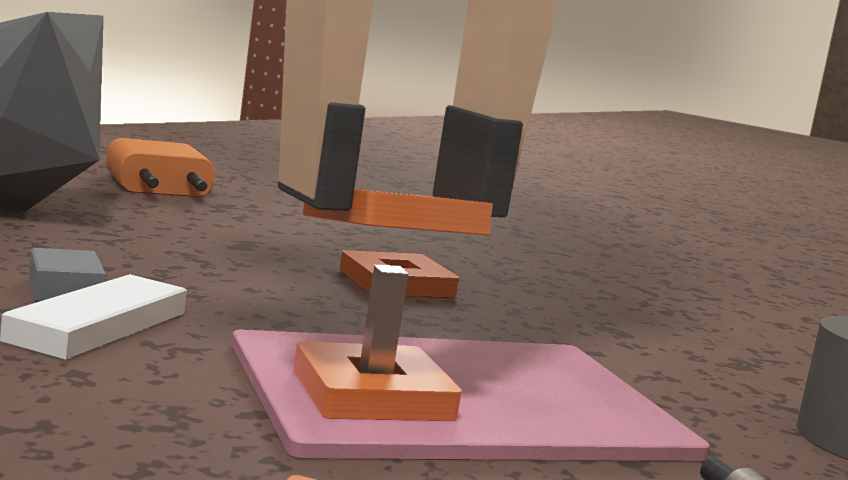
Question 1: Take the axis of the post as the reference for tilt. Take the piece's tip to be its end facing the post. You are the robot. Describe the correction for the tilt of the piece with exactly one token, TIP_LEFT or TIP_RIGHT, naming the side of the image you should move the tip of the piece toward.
TIP_LEFT
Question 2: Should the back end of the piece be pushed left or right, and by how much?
Right, 3°
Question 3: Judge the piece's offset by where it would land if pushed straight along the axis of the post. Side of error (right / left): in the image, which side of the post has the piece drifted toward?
Left
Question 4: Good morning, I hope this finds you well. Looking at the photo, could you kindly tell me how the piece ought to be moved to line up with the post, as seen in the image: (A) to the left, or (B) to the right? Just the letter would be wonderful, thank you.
B
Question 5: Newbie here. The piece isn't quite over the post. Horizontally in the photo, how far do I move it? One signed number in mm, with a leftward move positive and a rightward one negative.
-1 mm
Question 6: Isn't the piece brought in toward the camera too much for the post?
Yes
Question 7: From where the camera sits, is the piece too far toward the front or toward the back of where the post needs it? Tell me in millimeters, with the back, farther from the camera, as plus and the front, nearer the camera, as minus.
-2 mm
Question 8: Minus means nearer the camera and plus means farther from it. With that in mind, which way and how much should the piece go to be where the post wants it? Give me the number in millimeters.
+2 mm
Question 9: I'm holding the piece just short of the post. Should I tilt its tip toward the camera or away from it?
Away from the camera.
